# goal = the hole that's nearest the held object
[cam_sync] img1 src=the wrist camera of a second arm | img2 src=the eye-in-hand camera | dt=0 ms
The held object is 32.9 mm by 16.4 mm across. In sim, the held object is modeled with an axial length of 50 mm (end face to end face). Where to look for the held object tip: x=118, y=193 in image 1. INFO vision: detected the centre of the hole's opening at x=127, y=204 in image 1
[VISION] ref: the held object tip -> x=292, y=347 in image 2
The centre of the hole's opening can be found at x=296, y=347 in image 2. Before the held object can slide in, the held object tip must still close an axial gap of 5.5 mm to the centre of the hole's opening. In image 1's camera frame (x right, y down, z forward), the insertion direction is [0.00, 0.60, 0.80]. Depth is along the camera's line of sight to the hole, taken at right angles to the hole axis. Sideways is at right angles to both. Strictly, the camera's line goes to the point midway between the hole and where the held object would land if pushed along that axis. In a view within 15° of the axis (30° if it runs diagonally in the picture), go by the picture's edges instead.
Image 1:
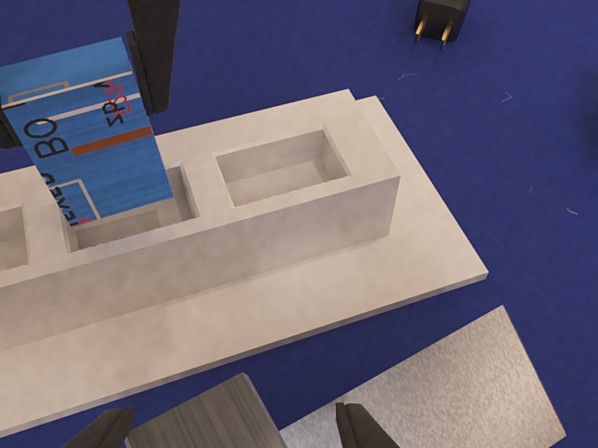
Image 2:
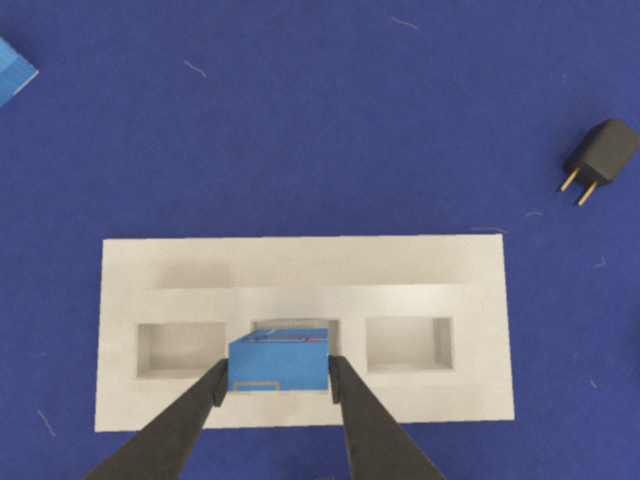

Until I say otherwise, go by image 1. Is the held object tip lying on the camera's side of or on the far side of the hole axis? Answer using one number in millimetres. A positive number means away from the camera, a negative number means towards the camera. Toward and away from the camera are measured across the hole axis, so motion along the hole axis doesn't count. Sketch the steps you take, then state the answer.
Tip at x=118, y=193, hole at x=127, y=204
Gap along the axis ≈ 5.5 mm
Pushed straight in, it lands at x=122, y=203
Its miss has a component of 2.1 px away from the camera
Scale that way ≈ 2.3 px/mm
Offset = 2.1 / 2.3 = 0.9 mm
Final answer: 0.9
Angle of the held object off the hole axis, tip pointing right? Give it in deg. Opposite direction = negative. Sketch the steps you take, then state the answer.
Tip at x=118, y=193
50 mm back along its center line: x=64, y=71
If it were straight, that would be at x=74, y=70
The difference has a component of 10.0 px left
At about 4.01 px/mm, that's 10.0 / 4.01 = 2.5 mm
Its tail end leans asin(2.5 / 50) = 3° that way, so its tip points right
Final answer: 3
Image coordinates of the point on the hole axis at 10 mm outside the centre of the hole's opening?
x=120, y=184
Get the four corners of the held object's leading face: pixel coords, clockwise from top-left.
x=64, y=189, x=162, y=161, x=173, y=196, x=71, y=227
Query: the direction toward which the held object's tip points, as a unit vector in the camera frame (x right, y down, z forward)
[0.05, 0.59, 0.81]
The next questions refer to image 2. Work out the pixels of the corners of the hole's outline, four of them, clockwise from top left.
x=252, y=321, x=338, y=319, x=339, y=372, x=252, y=374
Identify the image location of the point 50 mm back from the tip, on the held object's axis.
x=277, y=368
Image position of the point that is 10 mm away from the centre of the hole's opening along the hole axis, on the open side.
x=295, y=350
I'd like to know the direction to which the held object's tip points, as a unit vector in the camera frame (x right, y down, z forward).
[0.02, 0.12, 0.99]
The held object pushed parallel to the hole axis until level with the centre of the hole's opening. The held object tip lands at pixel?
x=293, y=345
